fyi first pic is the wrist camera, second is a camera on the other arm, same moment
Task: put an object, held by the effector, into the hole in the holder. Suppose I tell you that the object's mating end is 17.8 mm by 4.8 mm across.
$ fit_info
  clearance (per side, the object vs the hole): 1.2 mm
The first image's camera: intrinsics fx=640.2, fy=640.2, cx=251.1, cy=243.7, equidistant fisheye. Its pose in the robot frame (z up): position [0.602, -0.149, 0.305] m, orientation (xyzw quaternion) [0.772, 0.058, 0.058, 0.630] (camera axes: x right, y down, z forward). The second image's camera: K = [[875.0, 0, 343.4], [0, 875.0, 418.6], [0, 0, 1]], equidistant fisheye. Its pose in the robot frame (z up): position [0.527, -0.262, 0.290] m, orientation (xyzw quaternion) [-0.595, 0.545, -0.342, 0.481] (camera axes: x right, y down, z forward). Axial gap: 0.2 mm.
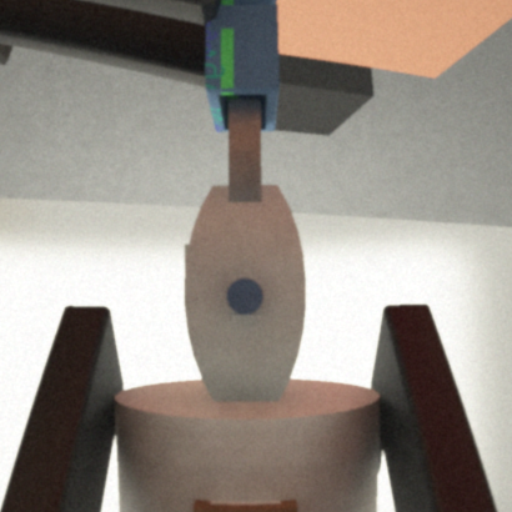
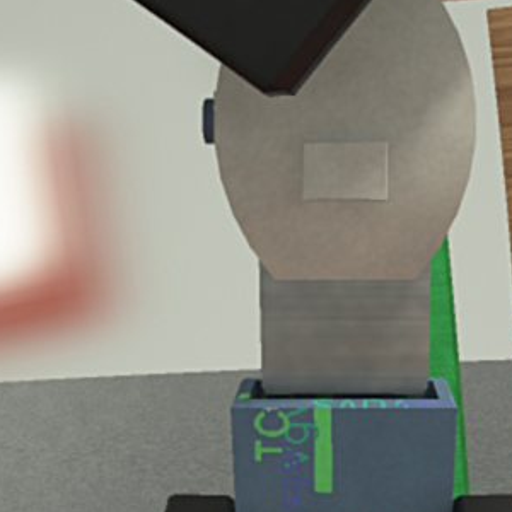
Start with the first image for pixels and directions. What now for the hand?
It's lined up and straight, so push it straight in.
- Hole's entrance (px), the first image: [244, 113]
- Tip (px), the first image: [245, 114]
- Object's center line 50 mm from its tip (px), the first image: [247, 427]
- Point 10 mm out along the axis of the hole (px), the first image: [244, 174]
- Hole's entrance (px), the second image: [343, 389]
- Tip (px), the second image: [344, 387]
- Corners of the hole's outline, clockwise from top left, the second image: [254, 380], [432, 380], [439, 399], [248, 399]
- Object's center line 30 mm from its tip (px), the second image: [344, 111]
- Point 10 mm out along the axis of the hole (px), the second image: [343, 300]
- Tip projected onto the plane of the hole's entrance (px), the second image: [344, 389]
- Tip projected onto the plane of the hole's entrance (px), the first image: [245, 113]
